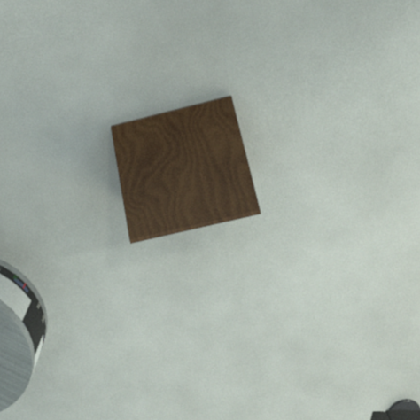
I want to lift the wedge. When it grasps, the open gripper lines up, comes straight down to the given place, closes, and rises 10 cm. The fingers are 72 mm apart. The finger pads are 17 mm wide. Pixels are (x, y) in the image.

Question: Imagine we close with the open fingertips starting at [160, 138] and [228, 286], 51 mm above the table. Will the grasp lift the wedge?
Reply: No
